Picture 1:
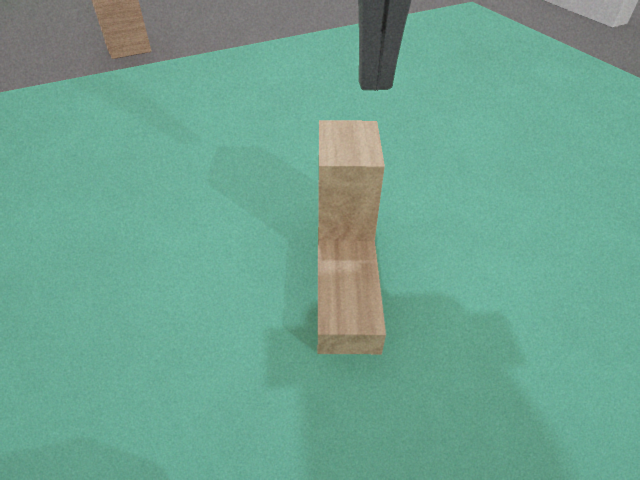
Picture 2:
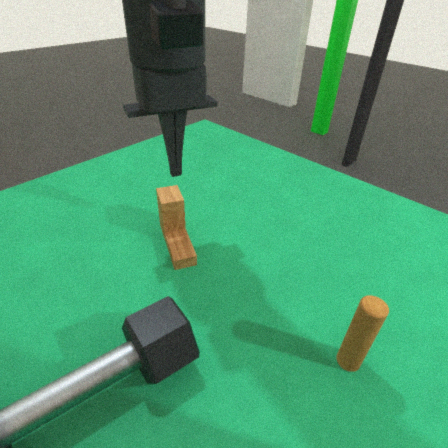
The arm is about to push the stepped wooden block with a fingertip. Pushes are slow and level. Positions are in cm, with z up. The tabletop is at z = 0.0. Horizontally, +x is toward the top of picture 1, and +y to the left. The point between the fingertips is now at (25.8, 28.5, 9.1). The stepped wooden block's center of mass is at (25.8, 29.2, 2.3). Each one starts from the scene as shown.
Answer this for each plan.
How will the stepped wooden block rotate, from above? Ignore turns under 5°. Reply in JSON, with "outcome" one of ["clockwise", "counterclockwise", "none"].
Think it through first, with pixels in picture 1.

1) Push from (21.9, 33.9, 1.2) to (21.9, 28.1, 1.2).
Center of mass: (346, 219)
Path: (240, 298) to (373, 299)
Looking along the push, its line passes 3.9 cm right of the center of mass.
Pushing on the right turns it counterclockwise.
Answer: {"outcome": "counterclockwise"}

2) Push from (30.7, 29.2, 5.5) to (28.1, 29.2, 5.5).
Center of mass: (346, 219)
Path: (345, 108) to (348, 136)
The line of the push goes through the center of mass.
That leaves almost no lever to turn it.
Answer: {"outcome": "none"}
